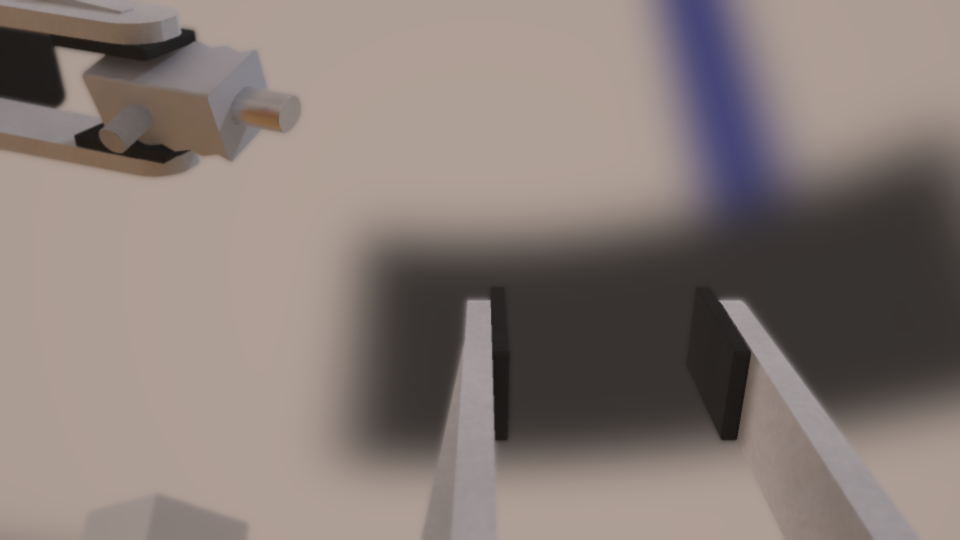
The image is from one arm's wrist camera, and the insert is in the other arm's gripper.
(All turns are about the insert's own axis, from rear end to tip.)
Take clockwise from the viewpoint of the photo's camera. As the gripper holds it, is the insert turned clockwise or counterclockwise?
Counterclockwise
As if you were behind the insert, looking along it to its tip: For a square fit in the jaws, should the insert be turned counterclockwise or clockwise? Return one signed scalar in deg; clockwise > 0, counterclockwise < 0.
-16
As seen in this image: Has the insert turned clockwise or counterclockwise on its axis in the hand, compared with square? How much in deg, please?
16° counterclockwise
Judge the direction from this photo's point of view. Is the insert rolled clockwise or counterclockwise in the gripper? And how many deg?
16° counterclockwise
